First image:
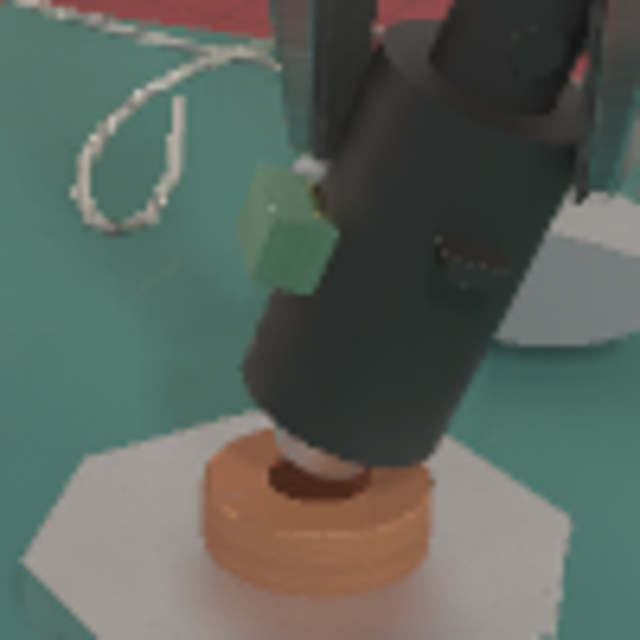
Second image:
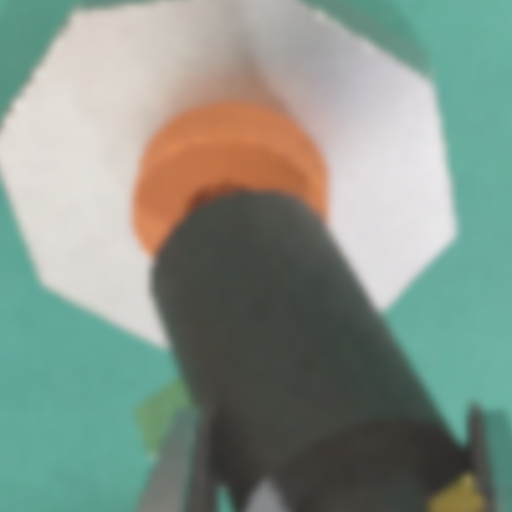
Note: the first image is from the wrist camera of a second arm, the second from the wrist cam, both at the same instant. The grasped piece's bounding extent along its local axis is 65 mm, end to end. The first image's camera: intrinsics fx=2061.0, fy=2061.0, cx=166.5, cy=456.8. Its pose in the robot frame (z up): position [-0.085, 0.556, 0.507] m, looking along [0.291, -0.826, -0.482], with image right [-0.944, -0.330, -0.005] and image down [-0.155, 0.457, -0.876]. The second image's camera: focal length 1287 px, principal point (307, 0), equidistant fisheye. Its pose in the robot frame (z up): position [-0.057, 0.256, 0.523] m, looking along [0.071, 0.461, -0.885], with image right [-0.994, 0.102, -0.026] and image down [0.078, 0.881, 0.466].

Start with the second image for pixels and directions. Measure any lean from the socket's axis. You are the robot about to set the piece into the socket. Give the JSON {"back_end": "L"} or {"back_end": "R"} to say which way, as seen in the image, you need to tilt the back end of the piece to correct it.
{"back_end": "L"}
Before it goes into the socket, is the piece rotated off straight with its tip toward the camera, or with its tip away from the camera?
It's rotated with its tip away from the camera.
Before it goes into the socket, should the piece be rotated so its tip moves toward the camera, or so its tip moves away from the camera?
It should be rotated so its tip moves toward the camera.
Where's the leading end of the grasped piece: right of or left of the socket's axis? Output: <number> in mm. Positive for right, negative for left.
0.0
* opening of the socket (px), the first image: (318, 475)
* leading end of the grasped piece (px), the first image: (319, 448)
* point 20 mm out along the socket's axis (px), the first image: (323, 316)
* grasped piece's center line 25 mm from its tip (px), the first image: (403, 268)
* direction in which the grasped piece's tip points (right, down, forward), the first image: [-0.32, 0.77, 0.56]
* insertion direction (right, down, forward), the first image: [0.01, 0.88, 0.48]
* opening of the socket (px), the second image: (229, 221)
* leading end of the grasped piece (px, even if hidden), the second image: (227, 237)
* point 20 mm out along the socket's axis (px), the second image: (216, 324)
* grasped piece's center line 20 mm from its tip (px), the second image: (273, 334)
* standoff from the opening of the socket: 3.5 mm
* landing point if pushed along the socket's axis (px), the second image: (229, 220)
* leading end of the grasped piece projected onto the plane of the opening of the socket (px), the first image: (318, 475)
